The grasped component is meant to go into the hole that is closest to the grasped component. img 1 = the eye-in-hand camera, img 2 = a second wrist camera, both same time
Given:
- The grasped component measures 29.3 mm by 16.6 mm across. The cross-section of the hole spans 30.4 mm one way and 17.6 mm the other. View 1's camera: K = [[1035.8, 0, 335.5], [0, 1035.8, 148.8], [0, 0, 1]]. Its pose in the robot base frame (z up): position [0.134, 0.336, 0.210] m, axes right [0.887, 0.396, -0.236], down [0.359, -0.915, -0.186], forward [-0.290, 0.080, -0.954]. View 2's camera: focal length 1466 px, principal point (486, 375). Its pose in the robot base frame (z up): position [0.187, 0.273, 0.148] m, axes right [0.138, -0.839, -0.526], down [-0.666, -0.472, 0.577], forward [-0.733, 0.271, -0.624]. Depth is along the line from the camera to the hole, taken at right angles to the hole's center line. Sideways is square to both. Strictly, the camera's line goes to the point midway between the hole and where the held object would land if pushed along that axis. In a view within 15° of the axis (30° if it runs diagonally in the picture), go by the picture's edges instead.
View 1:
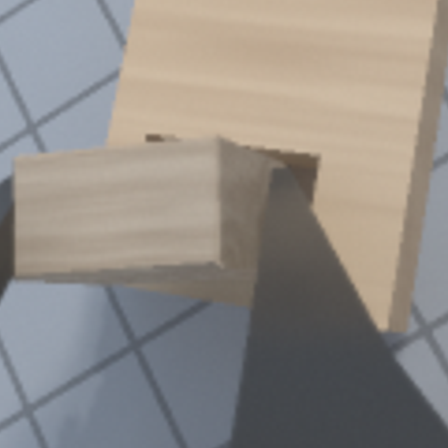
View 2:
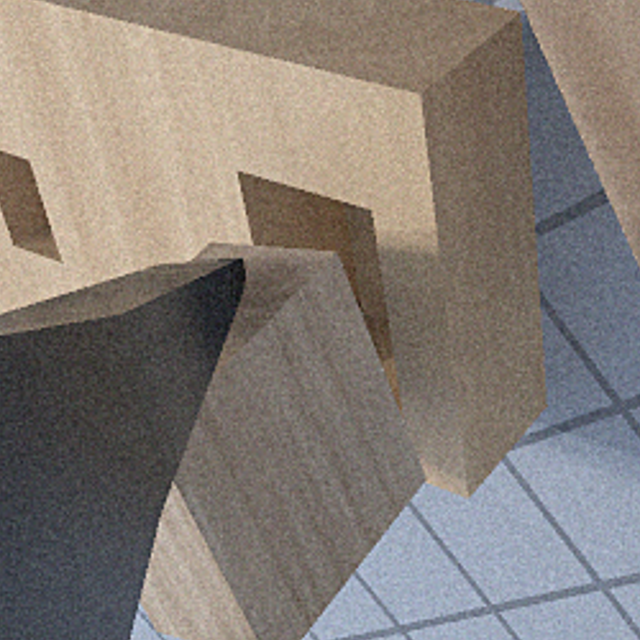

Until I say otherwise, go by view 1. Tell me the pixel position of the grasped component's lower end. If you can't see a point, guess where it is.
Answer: (199, 226)
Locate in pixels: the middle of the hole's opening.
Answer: (222, 197)
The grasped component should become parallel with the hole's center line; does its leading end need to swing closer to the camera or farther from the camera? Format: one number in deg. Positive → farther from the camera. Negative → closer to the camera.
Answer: 1
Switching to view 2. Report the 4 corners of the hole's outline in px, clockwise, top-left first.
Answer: (236, 170), (371, 210), (405, 433), (284, 387)
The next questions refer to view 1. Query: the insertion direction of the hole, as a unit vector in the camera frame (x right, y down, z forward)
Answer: [0.24, 0.19, 0.95]
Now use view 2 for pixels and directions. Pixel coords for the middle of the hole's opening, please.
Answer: (324, 306)
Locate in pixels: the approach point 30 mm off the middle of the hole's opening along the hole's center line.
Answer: (139, 476)
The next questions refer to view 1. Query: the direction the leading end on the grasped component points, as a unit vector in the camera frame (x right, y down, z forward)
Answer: [0.28, 0.15, 0.95]
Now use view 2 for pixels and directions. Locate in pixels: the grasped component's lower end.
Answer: (325, 359)
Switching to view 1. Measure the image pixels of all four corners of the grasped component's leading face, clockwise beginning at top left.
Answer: (116, 185), (283, 169), (287, 270), (117, 281)
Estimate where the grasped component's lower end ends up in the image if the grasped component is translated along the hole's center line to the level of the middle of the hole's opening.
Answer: (215, 231)
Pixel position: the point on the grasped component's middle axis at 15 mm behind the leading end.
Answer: (156, 218)
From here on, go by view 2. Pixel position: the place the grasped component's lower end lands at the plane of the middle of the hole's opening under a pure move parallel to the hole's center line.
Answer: (365, 320)
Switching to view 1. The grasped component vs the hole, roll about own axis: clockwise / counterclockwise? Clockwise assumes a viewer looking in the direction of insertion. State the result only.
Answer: counterclockwise
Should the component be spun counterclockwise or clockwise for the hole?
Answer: Clockwise
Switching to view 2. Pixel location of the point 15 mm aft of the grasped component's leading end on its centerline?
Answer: (240, 452)
